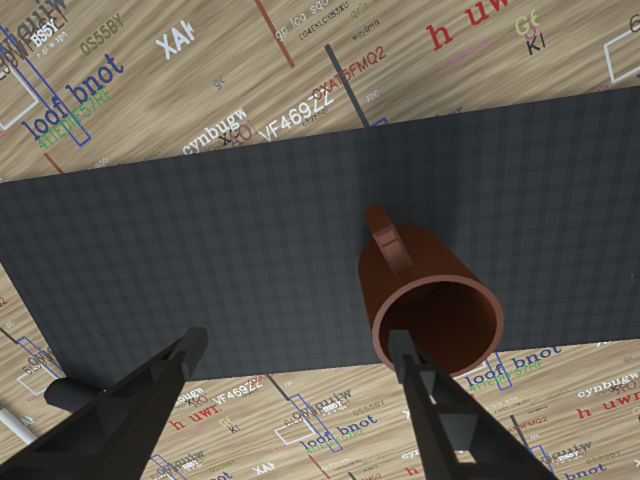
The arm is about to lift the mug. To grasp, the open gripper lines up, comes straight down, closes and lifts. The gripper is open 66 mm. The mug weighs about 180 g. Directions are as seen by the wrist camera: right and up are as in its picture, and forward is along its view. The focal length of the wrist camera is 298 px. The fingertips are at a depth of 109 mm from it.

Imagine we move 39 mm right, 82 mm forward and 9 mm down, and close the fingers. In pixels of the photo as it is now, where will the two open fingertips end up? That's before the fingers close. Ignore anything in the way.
(317, 308) and (420, 309)

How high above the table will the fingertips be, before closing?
53 mm

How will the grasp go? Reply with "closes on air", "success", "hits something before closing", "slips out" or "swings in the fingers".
success

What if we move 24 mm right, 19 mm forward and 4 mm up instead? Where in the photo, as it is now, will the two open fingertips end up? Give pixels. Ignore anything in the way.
(279, 311) and (434, 313)
